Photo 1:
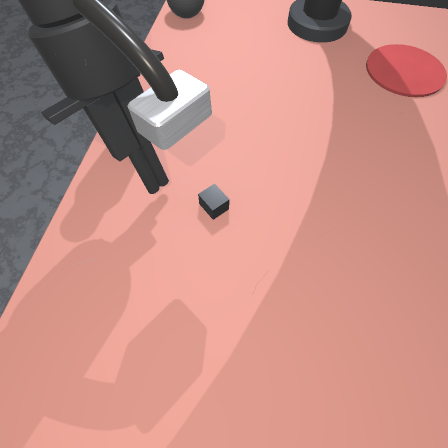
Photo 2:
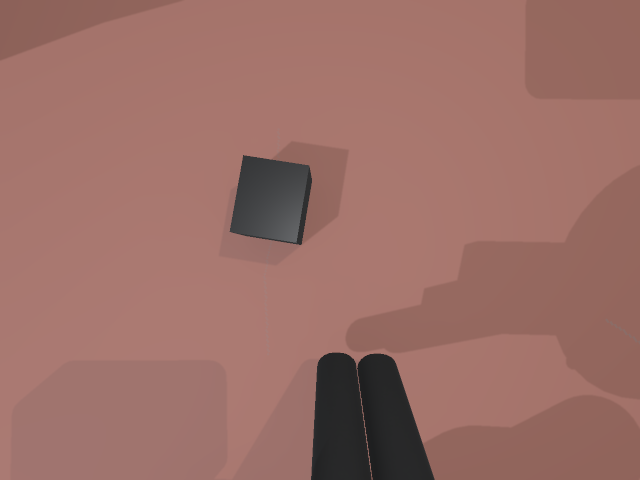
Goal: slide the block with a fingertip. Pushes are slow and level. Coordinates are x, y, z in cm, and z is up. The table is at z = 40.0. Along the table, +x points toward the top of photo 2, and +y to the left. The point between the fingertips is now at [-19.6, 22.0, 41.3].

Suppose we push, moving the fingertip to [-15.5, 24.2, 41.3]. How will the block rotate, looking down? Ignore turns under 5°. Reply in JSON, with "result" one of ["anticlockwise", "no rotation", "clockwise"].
{"result": "no rotation"}
